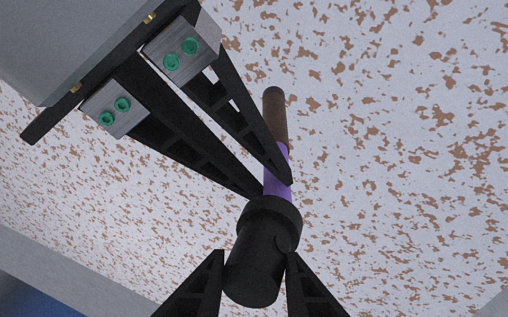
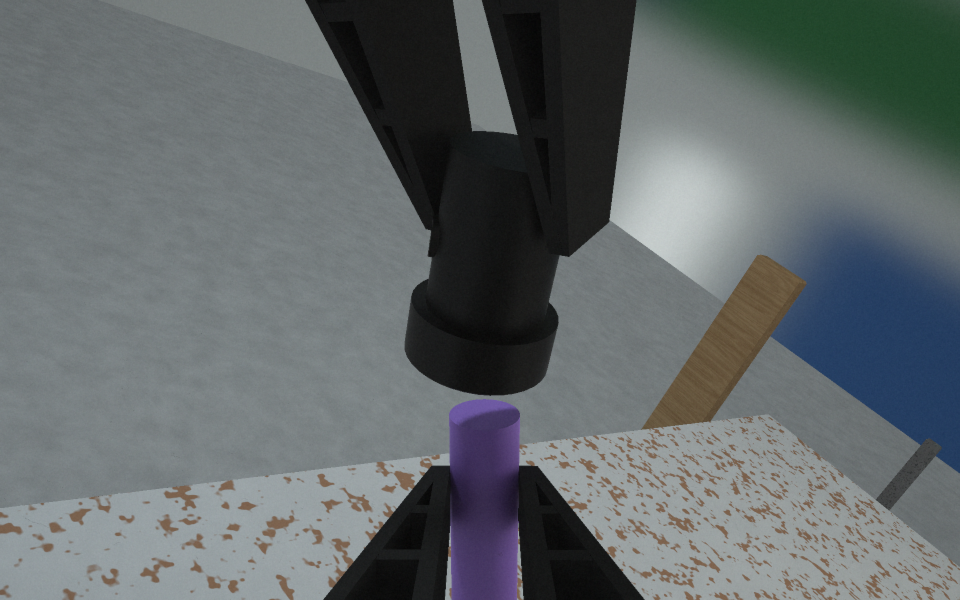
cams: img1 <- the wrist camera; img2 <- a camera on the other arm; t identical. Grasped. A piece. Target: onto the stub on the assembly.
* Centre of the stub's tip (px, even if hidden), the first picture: [277, 209]
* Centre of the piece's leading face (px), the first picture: [272, 219]
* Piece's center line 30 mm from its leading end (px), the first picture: [251, 279]
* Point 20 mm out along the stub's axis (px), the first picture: [279, 244]
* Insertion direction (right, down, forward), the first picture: [0.03, -0.51, 0.86]
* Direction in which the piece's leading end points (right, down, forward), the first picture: [0.26, -0.48, 0.84]
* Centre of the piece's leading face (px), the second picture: [476, 355]
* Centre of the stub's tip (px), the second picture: [484, 414]
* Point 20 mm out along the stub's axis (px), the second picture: [484, 300]
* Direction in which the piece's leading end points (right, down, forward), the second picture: [-0.17, 0.88, 0.44]
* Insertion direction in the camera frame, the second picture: [0.00, 0.95, 0.30]
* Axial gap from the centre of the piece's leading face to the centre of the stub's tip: 12.7 mm
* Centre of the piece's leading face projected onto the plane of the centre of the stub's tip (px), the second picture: [476, 428]
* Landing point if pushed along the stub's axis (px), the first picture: [272, 199]
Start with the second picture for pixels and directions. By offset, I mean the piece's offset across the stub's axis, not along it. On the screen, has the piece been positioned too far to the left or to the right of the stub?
It has been positioned too far to the left.
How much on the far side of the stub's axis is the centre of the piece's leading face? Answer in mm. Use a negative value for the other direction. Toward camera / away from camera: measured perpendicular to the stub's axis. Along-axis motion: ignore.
-5.4
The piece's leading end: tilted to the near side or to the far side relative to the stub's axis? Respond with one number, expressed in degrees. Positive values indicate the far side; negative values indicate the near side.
9
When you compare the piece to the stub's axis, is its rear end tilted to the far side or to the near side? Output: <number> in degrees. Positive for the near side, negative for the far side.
9
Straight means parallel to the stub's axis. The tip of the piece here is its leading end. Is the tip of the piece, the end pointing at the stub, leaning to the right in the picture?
No
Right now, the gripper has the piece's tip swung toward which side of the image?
Left
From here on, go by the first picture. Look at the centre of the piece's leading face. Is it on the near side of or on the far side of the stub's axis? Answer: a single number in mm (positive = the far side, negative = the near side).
-5.1
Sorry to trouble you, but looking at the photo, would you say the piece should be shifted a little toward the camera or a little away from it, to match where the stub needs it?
away
